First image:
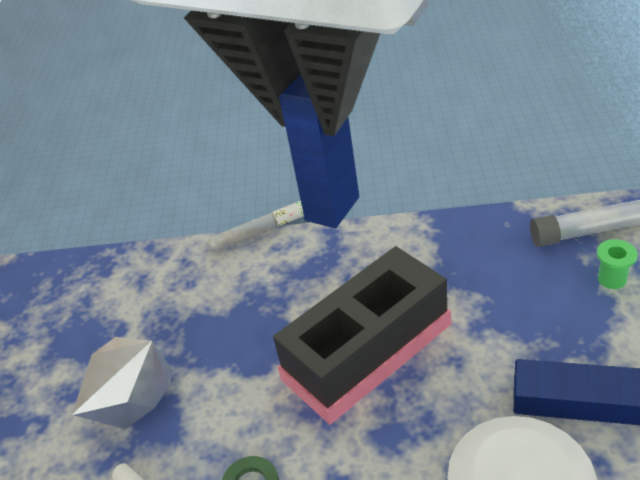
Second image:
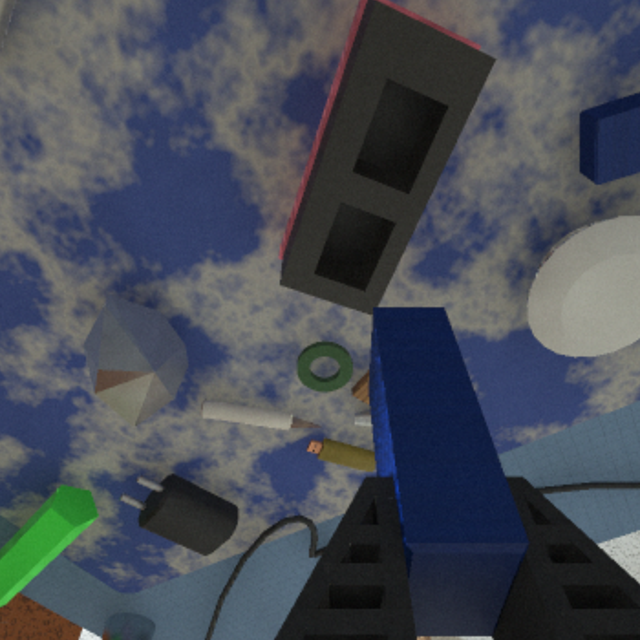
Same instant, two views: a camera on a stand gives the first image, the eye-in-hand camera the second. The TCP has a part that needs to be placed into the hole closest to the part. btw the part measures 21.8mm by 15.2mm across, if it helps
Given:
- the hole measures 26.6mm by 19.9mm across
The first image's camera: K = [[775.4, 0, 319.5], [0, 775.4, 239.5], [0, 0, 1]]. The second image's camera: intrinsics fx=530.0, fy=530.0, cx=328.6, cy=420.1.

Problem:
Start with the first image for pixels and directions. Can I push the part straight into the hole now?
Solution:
Not yet. Turn the part 21 deg clockwise, as seen from its rear end. Shift the part 9.8 mm left and 2.7 mm toward the camera. Then push it straight in.
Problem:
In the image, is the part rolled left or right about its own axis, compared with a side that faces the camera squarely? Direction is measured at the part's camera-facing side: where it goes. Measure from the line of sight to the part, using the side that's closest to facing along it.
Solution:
left
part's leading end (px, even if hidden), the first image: (332, 210)
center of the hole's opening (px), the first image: (331, 332)
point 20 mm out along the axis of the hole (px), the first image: (326, 305)
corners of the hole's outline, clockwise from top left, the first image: (298, 337), (338, 307), (365, 328), (324, 359)
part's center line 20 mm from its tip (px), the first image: (326, 173)
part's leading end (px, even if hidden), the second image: (403, 349)
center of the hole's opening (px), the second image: (353, 249)
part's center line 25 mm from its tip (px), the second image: (418, 419)
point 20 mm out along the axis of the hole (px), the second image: (357, 274)
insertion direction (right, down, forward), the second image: [-0.02, -0.65, 0.76]
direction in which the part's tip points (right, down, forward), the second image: [0.00, -0.64, 0.77]
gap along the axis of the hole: 75.9 mm
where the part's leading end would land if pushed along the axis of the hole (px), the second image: (373, 226)
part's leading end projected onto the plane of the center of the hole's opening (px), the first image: (350, 325)
